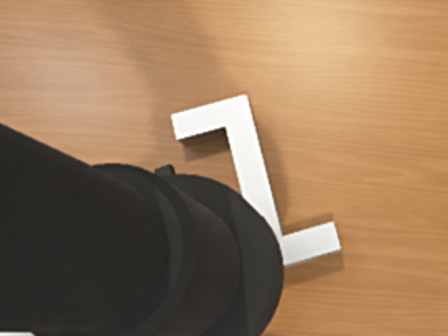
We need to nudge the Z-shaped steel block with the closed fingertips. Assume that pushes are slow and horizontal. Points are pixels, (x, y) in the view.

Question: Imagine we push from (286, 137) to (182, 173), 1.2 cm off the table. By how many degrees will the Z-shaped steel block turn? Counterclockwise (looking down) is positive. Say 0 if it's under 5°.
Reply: 41

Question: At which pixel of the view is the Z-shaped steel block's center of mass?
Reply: (256, 182)

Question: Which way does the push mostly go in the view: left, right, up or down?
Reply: left
